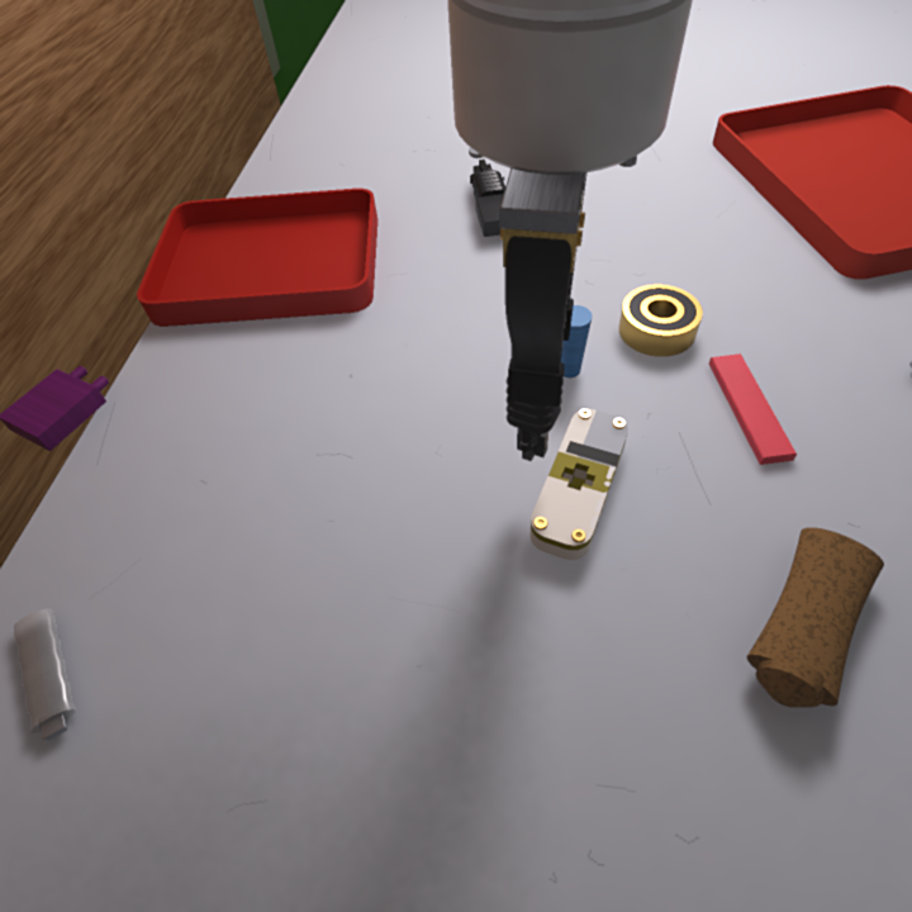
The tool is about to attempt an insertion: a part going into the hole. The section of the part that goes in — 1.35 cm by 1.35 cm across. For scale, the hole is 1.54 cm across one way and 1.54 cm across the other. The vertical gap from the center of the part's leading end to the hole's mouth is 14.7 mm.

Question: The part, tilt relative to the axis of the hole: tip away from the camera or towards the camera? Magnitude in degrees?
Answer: Towards, 2 degrees

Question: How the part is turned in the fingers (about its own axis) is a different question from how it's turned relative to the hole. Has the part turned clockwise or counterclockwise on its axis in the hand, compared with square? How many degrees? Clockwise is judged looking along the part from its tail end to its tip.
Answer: Clockwise, 14 degrees

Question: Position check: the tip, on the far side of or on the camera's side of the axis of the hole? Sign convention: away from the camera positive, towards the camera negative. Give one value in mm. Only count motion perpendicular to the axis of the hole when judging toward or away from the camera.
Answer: +1.4

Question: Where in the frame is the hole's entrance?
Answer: (578, 476)

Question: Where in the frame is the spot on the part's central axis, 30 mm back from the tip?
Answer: (534, 406)

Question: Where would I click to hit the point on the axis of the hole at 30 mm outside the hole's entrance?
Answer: (584, 437)

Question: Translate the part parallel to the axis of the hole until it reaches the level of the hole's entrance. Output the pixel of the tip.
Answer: (530, 468)
